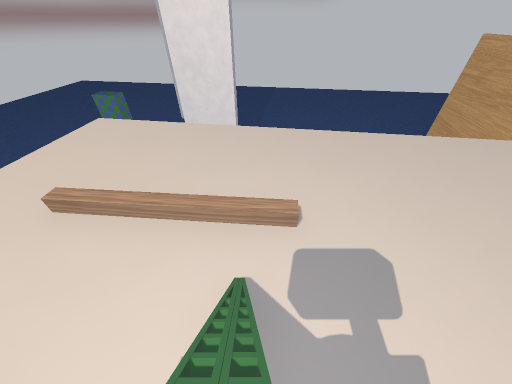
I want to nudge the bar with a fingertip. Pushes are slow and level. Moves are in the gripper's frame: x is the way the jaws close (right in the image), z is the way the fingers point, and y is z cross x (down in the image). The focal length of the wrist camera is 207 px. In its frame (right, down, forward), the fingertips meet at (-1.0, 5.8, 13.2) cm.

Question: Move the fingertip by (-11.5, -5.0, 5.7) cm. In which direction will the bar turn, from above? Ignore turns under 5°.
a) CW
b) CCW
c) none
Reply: a
